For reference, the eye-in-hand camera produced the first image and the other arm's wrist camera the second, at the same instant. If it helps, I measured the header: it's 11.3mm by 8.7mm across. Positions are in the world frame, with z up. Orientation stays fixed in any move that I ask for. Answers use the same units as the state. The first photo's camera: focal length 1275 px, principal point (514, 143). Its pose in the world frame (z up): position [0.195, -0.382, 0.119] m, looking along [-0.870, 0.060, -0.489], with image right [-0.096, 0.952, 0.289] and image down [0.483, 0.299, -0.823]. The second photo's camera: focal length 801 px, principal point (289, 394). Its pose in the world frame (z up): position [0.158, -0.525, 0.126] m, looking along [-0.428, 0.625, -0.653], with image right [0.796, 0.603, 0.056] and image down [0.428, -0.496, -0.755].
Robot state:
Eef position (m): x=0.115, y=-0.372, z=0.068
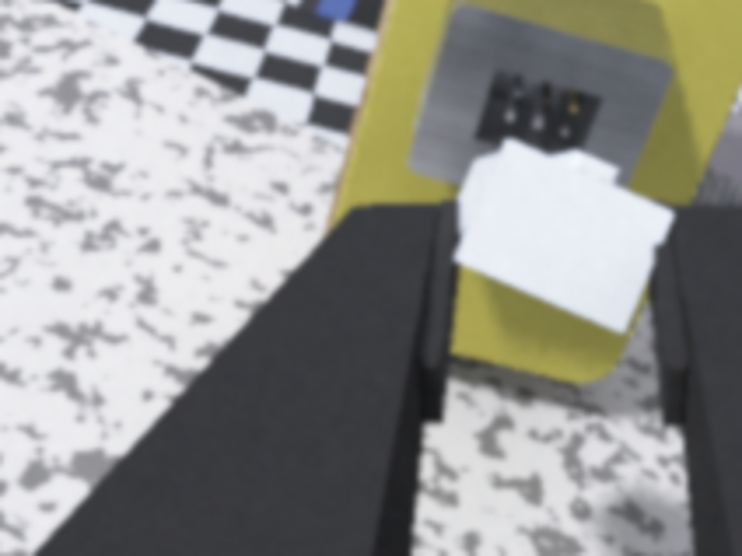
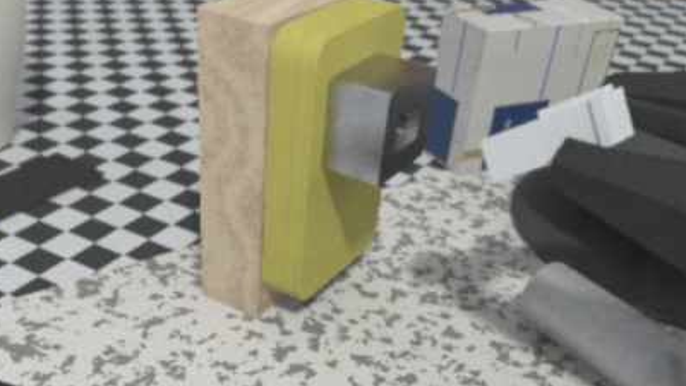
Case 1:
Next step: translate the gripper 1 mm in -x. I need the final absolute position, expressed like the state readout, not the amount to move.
x=0.114, y=-0.372, z=0.068
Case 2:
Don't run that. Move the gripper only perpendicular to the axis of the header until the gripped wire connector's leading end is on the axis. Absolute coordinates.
x=0.115, y=-0.370, z=0.068
